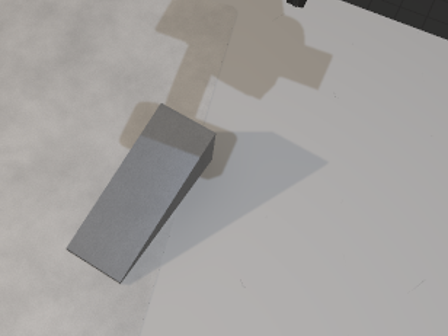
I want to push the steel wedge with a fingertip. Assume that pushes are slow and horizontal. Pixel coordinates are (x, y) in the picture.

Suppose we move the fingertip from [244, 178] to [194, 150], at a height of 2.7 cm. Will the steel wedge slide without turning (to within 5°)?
No
